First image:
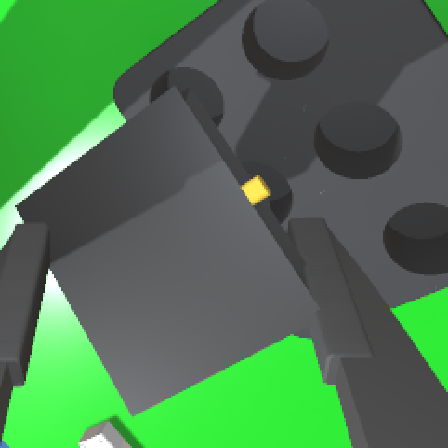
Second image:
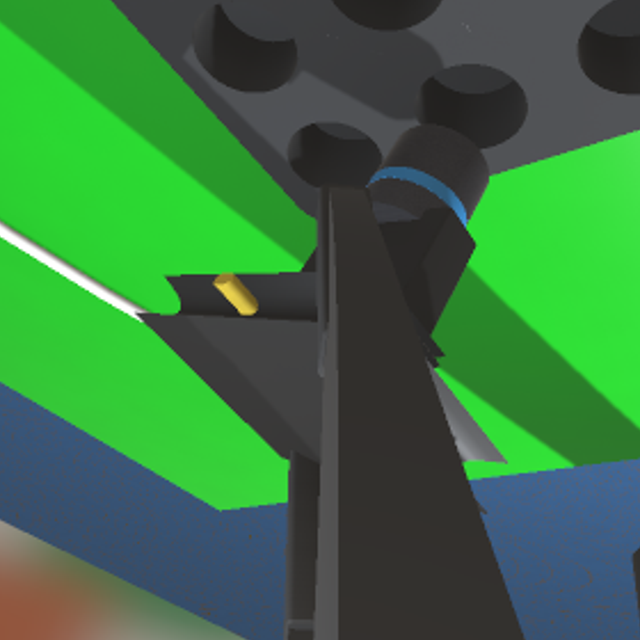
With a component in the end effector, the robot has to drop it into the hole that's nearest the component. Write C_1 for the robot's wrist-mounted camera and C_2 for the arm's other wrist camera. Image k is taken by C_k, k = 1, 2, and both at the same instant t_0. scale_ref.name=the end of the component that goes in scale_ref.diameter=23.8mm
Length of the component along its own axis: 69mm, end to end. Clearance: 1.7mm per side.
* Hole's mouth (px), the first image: [253, 196]
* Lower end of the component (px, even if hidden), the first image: [234, 203]
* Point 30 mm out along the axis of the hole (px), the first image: [238, 241]
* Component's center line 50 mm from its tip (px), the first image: [182, 236]
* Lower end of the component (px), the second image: [442, 161]
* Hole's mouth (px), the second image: [470, 109]
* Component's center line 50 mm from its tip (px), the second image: [345, 326]
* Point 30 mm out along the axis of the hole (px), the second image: [462, 196]
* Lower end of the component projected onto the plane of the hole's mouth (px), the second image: [447, 119]
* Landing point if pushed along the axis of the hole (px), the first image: [242, 183]
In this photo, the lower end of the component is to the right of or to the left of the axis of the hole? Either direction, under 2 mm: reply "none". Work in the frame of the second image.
Left
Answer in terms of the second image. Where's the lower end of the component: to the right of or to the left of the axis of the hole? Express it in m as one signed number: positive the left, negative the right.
+0.0051
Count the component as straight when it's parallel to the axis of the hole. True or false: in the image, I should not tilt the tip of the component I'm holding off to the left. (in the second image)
False
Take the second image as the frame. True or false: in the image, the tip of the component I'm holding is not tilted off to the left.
True
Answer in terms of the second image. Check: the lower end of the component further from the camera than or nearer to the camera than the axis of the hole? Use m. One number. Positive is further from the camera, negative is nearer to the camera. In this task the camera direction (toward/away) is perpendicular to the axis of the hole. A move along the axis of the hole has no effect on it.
+0.0037
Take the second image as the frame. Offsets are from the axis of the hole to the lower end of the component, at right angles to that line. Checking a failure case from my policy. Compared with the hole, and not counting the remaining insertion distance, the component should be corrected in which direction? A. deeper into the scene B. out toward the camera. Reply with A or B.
B
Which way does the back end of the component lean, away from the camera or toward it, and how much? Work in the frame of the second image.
Away from the camera, 4 degrees.
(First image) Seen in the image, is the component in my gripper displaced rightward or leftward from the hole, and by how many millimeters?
Leftward, 5.4 mm
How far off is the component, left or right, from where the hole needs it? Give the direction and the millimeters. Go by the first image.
5.4 mm left
